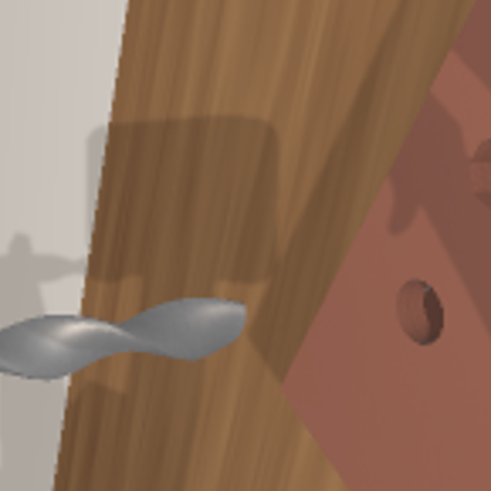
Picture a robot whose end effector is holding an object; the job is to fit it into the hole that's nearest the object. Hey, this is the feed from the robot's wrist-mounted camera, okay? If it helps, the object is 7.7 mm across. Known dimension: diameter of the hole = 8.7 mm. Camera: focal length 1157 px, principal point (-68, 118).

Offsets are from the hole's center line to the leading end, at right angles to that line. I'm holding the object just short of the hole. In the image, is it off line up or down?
up
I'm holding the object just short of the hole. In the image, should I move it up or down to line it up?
down
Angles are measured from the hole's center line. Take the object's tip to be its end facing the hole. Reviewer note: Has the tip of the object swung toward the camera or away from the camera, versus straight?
The tip has swung 3° toward the camera.
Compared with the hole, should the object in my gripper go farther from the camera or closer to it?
It should go closer to the camera.
